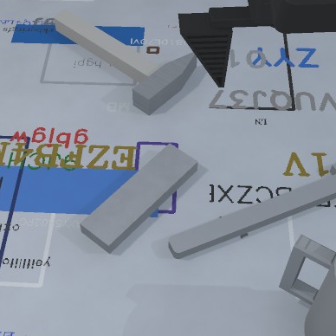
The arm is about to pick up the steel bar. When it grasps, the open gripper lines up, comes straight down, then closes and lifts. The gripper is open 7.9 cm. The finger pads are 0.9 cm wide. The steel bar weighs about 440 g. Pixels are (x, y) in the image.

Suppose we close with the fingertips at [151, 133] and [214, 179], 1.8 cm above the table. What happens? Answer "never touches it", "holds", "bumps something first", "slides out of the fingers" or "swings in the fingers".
never touches it
